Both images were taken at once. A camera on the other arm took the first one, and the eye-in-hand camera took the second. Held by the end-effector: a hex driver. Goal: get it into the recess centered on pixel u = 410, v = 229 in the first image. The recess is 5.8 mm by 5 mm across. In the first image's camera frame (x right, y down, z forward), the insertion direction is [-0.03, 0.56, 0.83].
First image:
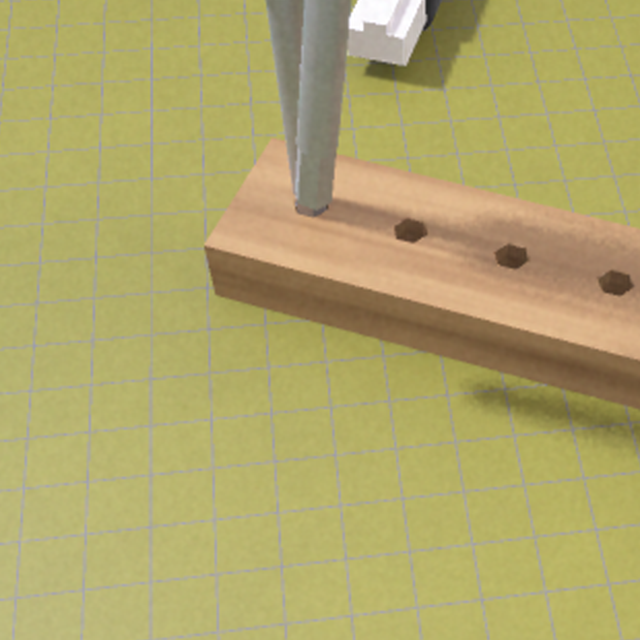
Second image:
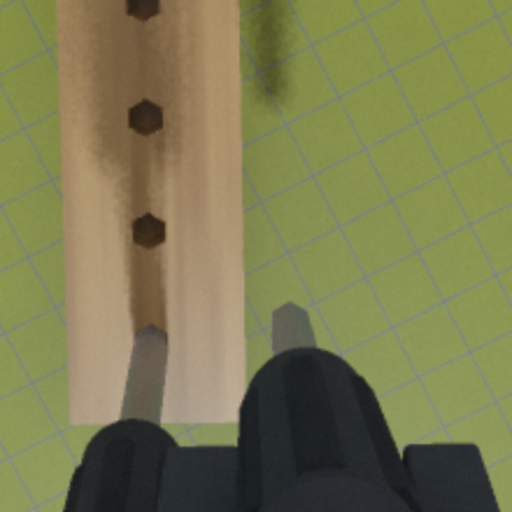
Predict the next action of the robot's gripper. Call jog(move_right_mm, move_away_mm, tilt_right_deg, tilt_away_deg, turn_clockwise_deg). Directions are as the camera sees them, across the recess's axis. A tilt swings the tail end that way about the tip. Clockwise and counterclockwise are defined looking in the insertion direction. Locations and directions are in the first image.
jog(14.1, 15.9, -8, 3, 0)
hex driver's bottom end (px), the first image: [313, 197]
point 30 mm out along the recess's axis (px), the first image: [404, 77]
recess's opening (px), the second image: [148, 232]
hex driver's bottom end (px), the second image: [289, 321]
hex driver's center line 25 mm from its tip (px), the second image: [297, 358]
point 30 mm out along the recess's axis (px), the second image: [136, 293]
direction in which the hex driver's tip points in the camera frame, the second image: [0.02, 0.05, 1.00]
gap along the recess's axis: 23.0 mm
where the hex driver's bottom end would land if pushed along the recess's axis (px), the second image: [282, 271]
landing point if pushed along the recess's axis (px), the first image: [327, 308]

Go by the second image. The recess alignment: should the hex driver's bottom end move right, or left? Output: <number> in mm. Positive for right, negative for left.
-20.5

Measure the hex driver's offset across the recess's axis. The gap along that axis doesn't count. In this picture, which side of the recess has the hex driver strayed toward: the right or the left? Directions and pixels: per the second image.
It has strayed toward the right.

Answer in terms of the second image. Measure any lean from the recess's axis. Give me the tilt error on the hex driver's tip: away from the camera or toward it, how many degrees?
Away from the camera, 9°
